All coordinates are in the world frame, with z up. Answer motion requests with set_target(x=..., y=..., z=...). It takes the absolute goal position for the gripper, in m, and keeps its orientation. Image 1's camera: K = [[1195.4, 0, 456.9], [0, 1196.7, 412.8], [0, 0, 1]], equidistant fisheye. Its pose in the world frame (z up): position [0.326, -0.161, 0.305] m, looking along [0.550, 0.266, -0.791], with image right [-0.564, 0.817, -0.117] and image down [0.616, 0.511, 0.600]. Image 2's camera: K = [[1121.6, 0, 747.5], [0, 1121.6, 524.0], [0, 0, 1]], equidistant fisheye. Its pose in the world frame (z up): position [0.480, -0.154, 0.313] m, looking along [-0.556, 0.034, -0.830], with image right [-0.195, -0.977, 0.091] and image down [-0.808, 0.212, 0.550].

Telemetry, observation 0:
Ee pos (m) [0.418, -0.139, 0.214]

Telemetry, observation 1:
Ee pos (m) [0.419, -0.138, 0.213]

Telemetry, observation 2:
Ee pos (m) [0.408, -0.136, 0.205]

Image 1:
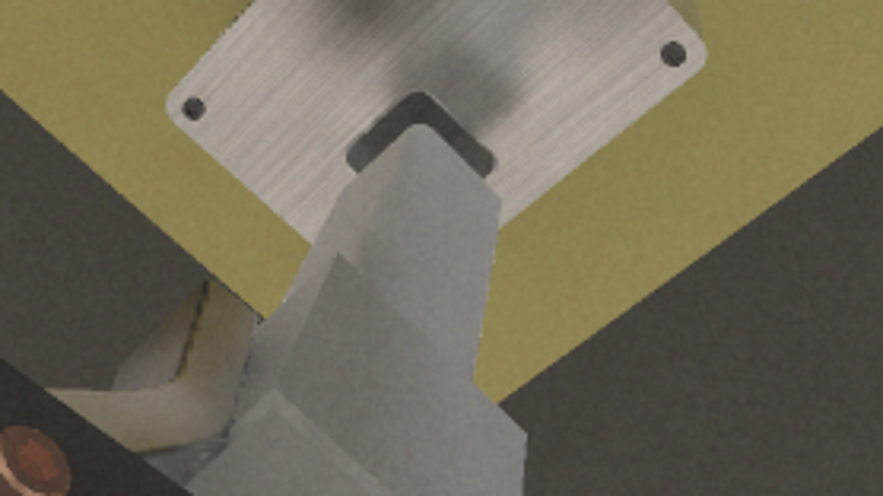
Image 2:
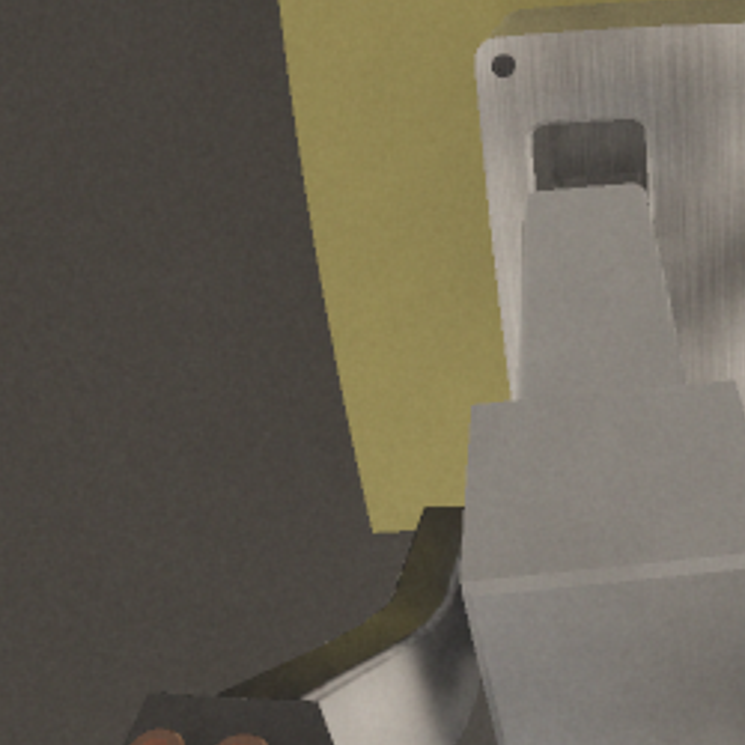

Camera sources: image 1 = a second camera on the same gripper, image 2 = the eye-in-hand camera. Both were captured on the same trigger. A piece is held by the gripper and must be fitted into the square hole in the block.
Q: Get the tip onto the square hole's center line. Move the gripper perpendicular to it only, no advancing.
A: set_target(x=0.413, y=-0.137, z=0.205)
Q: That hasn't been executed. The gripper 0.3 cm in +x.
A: set_target(x=0.411, y=-0.136, z=0.205)
